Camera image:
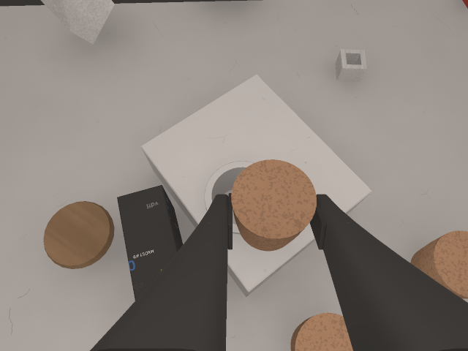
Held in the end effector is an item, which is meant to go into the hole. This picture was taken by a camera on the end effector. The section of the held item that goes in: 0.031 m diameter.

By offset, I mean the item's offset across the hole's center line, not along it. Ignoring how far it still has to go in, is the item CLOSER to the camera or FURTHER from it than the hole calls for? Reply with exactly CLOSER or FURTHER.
CLOSER

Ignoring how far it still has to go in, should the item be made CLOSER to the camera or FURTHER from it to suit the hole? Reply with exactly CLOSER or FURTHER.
FURTHER

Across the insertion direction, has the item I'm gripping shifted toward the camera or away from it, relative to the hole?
It has shifted toward the camera.

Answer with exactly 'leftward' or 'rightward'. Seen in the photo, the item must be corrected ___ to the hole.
leftward

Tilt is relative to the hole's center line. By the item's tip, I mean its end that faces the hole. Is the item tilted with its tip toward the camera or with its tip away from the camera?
It's tilted 2.4° with its tip toward the camera.
